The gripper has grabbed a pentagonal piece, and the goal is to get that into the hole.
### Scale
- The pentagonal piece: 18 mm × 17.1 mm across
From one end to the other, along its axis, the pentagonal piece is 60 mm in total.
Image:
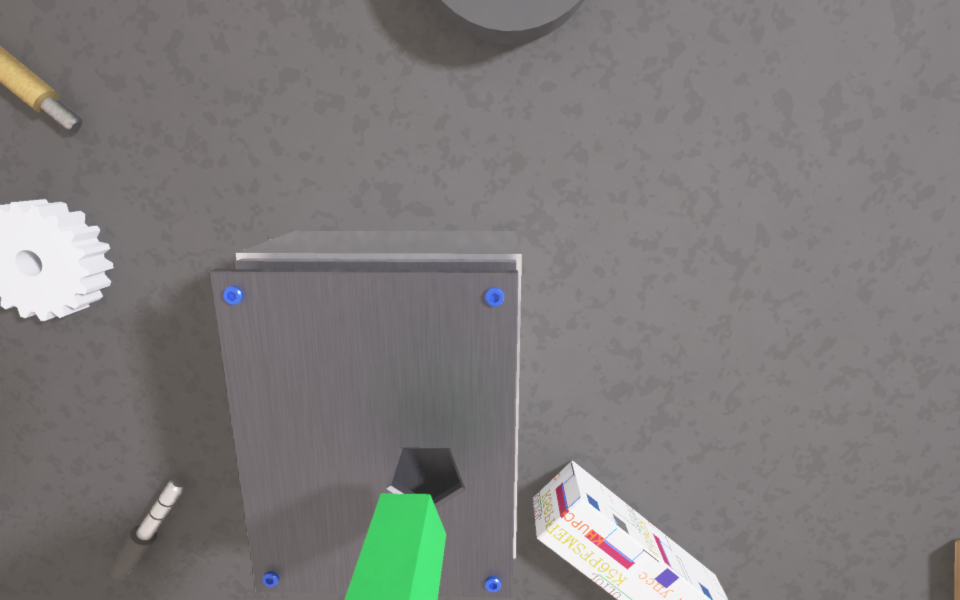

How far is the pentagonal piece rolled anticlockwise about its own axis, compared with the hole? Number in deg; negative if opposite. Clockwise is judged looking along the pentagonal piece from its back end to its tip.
0.0

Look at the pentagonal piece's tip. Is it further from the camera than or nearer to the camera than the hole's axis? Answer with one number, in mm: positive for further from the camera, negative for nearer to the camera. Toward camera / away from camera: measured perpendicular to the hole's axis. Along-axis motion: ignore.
1

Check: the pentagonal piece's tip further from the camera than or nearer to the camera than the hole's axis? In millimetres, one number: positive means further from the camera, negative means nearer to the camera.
1

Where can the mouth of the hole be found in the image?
[425, 478]

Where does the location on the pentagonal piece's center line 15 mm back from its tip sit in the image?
[394, 573]

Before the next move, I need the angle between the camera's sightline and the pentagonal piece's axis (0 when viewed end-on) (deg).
39.5 degrees

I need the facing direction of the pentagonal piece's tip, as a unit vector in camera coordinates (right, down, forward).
[0.03, -0.27, 0.96]

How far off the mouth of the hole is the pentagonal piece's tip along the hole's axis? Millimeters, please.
17 mm

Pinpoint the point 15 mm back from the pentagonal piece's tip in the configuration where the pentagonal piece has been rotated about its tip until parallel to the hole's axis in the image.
[394, 573]

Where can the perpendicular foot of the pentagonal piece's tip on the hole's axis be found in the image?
[415, 522]

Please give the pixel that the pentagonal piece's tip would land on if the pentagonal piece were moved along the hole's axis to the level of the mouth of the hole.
[417, 478]
